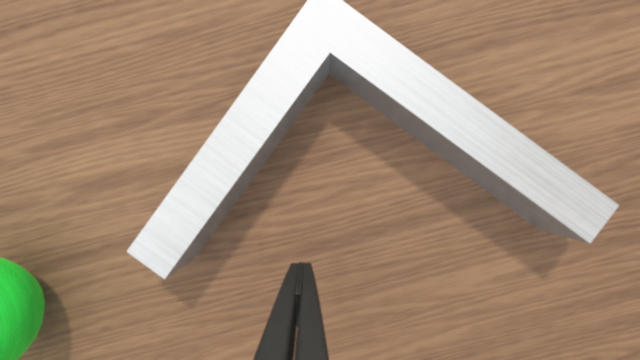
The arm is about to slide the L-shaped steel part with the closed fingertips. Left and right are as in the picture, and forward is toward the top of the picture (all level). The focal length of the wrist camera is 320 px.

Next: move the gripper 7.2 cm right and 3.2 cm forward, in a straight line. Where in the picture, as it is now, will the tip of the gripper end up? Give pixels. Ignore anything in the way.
(456, 208)

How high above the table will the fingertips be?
1.6 cm

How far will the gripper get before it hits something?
All the way
